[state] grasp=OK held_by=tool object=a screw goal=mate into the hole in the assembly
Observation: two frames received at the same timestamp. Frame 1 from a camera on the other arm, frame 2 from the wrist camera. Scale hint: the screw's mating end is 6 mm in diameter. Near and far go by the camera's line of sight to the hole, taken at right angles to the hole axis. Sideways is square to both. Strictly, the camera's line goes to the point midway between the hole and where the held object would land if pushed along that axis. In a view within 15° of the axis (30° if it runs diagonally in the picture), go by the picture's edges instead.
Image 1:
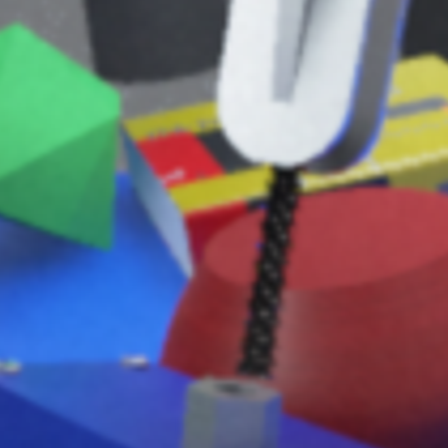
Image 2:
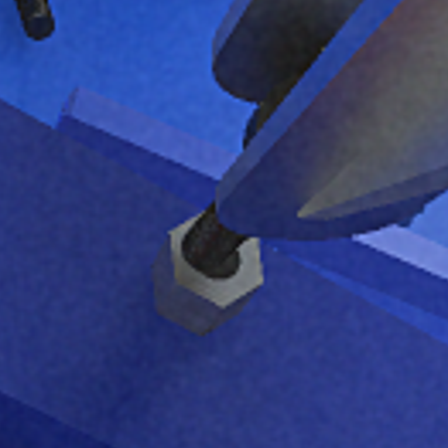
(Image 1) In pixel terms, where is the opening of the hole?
[235, 389]
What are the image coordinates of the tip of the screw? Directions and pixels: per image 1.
[253, 376]
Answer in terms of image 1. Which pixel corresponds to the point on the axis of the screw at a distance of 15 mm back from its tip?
[270, 269]
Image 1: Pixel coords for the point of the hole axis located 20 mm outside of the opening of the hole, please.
[250, 246]
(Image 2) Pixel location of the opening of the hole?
[216, 257]
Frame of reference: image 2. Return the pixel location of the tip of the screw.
[202, 249]
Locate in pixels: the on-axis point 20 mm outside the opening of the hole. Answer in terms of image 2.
[268, 178]
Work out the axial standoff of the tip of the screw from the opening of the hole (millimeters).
2.3
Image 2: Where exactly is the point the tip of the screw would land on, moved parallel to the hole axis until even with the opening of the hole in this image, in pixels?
[197, 257]
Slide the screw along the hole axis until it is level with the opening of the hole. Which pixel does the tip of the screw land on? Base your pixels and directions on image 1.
[252, 392]
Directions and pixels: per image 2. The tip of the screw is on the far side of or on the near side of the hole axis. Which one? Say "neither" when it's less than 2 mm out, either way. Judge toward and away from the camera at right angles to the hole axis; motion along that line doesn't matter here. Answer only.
neither
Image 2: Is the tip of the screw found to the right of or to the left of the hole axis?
Left
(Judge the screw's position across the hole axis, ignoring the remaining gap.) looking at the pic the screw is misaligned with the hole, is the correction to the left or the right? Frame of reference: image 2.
to the right
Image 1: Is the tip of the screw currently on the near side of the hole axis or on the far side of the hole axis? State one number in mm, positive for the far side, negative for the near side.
-0.8
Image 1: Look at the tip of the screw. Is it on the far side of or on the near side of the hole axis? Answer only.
Near side
